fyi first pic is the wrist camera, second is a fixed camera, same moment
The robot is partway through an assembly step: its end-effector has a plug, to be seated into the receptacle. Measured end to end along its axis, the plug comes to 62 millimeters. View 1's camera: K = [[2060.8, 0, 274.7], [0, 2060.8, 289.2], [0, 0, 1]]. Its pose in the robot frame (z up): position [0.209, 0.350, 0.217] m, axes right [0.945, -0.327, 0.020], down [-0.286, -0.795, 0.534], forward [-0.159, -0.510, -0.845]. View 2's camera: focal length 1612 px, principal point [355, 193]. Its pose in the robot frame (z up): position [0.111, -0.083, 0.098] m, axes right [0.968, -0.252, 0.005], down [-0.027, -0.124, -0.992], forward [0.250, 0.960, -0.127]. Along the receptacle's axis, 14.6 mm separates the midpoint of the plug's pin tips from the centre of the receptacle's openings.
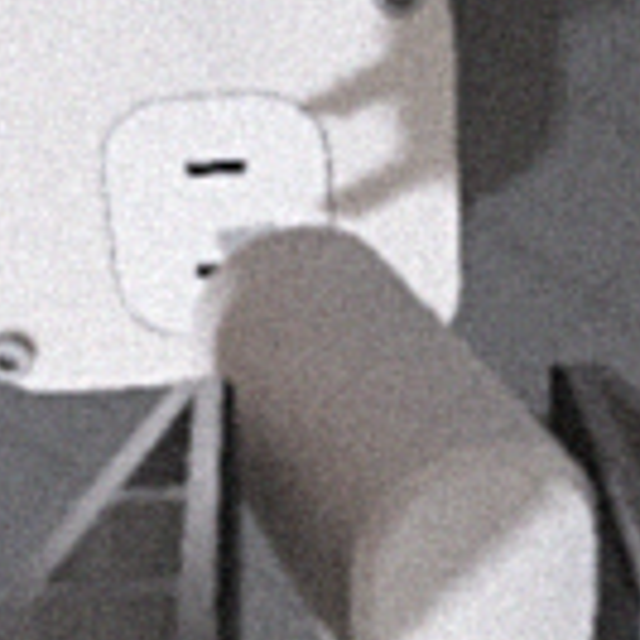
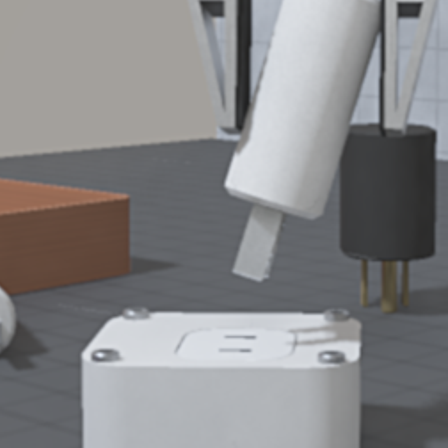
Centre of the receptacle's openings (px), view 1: [220, 219]
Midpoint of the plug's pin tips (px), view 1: [246, 288]
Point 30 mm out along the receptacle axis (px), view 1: [220, 377]
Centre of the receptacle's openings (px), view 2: [237, 343]
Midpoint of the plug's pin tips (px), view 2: [250, 275]
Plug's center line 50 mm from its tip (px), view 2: [322, 46]
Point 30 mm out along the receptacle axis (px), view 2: [237, 201]
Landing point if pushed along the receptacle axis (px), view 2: [250, 343]
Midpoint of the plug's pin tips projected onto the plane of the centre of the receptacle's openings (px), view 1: [245, 216]
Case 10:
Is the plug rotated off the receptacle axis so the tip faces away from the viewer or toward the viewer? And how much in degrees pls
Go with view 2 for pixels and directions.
Toward, 5 degrees
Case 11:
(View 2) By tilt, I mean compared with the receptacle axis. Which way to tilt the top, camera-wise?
Toward the camera.
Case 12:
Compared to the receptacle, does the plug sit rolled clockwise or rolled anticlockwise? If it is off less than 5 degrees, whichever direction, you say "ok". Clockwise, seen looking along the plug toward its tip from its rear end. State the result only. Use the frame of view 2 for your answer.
ok
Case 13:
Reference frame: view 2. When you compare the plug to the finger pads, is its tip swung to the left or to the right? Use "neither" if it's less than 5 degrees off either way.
Left
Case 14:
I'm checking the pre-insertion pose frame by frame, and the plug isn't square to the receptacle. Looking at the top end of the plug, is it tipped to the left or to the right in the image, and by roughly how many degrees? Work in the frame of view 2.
To the right, about 18°
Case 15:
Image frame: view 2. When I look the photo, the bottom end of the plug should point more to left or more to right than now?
right
